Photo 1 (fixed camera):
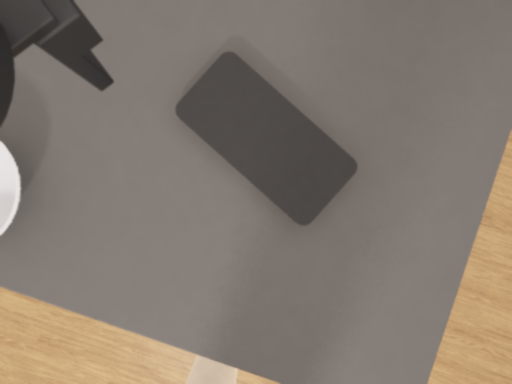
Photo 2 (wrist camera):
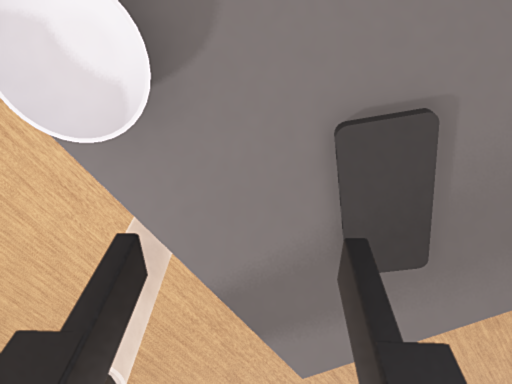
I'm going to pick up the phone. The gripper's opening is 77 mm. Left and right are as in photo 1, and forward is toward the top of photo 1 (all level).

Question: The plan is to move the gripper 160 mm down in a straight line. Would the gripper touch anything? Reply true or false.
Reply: true
